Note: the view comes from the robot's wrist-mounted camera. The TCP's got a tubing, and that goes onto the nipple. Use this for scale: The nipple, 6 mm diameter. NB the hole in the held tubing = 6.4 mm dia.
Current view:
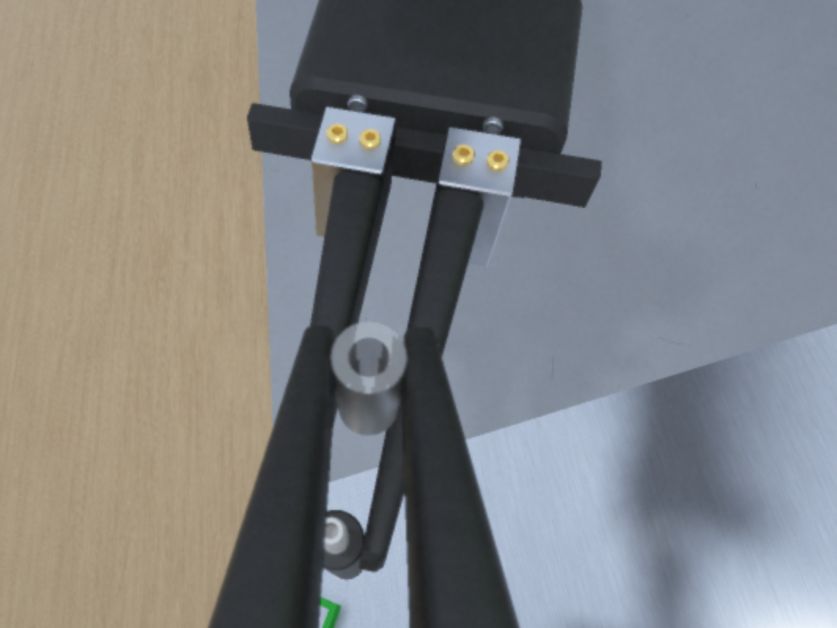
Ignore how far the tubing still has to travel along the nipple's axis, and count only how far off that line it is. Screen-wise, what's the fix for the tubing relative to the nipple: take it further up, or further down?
Take it further down on the screen.
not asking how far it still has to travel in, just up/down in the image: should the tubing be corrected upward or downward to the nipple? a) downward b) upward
a
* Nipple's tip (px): [330, 530]
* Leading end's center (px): [368, 406]
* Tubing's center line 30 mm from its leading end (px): [368, 361]
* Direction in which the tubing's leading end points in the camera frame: [0.04, 0.32, 0.95]
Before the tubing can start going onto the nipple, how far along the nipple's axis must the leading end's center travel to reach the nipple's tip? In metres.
Can't tell exactly from nearly end-on: about 0.0000 to 0.0120 m. A look from the side would settle it.
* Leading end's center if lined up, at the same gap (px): [330, 530]
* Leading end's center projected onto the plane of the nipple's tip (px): [368, 406]
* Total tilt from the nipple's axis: 0°
